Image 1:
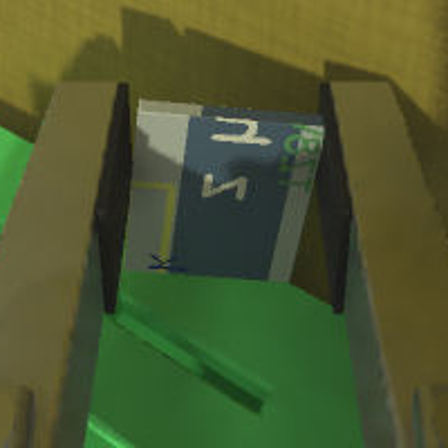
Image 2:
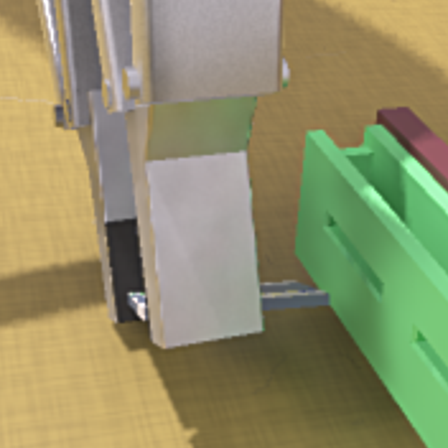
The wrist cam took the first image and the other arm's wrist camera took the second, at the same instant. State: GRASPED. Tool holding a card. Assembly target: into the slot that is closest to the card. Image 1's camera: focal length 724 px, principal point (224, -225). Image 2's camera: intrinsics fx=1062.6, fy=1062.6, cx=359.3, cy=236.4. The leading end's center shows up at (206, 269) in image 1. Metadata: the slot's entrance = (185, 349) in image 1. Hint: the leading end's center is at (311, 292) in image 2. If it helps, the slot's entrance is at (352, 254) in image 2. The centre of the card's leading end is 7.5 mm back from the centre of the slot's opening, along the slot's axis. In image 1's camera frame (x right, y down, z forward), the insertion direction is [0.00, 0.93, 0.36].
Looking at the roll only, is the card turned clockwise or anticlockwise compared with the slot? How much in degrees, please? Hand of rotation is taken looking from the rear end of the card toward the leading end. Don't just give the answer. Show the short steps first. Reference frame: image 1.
Across its leading end, its midline runs from (124, 263) to (288, 276)
Matched to the slot, that would run from (139, 224) to (280, 319)
So it's rolled about 29° anticlockwise
Final answer: Anticlockwise, 29°
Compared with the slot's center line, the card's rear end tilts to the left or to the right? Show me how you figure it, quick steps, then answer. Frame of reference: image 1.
Leading end at (206, 269)
30 mm back along its center line: (230, 124)
If it were straight, that would be at (204, 111)
The difference has a component of 26.0 px to the right
At about 7.71 px/mm, that's 26.0 / 7.71 = 3.4 mm
Its rear end leans asin(3.4 / 30) = 7° that way, so its leading end points to the left
Final answer: Right
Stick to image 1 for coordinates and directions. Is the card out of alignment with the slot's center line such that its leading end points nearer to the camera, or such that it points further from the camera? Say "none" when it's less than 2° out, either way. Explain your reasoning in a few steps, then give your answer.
If it were straight, the card would be seen about 35° from end-on
It's seen about 32° from end-on
Its rear end leans 35 - 32 = 3° nearer to the camera, so its leading end points further from the camera
Final answer: Further
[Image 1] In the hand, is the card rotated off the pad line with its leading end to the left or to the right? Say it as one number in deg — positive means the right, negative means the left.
-7
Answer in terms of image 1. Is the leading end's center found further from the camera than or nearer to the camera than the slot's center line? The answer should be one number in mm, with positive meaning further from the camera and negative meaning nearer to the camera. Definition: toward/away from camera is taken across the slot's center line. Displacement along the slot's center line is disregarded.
5.9
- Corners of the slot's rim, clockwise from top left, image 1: (120, 296), (268, 388), (258, 410), (108, 314)
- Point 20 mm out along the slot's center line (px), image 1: (181, 250)
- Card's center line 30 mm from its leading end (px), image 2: (146, 304)
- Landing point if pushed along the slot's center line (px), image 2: (348, 286)
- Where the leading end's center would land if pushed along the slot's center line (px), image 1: (207, 304)
